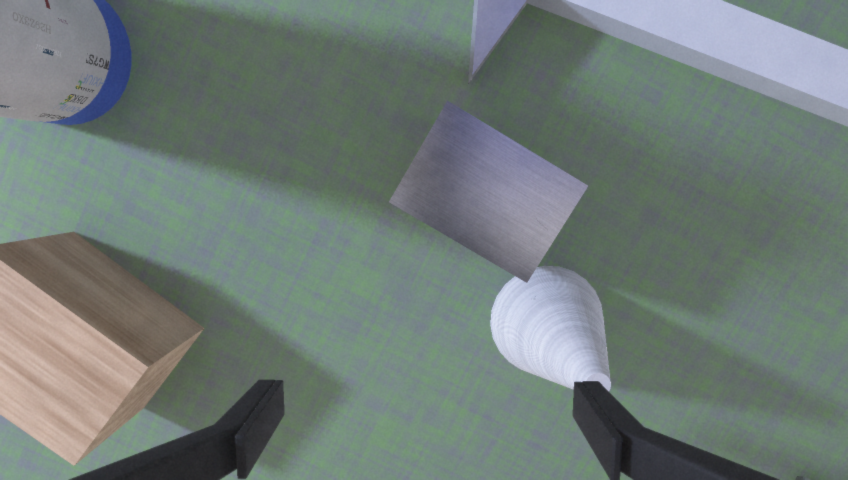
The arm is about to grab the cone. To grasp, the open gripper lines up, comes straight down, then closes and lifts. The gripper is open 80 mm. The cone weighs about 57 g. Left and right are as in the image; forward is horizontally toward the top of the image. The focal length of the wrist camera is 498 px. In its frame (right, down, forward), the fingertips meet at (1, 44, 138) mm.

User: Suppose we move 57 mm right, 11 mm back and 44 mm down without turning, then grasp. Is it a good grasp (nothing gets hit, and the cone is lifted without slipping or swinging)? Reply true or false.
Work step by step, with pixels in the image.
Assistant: Open fingertips: (473, 372) and (692, 373)
Their height above the table: 54 mm
Way in: clear.
The fingers overlap it by 18 mm from their tips.
Width at the pads: 18 mm
Once gripped, the pads press on it about 15° from head-on.
Weight: about 57 g
Center of mass: (558, 335), 3 mm horizontally from the middle of where it's gripped
The pads can hold that.
Answer: true

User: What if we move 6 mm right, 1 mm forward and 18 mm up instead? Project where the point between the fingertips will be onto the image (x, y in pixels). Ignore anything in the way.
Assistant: (451, 426)

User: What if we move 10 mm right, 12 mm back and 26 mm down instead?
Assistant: (457, 396)

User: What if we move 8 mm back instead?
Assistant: (428, 425)
